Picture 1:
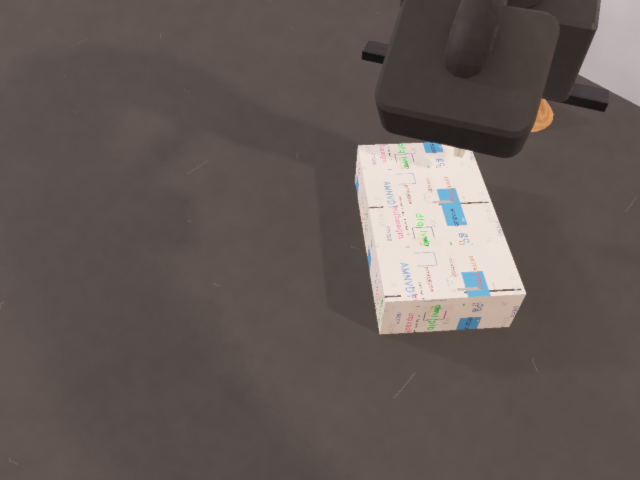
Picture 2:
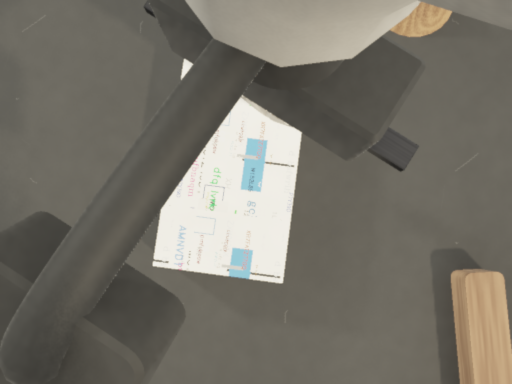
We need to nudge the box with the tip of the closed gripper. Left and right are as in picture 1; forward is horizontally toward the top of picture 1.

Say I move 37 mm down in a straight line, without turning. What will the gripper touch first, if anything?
The box
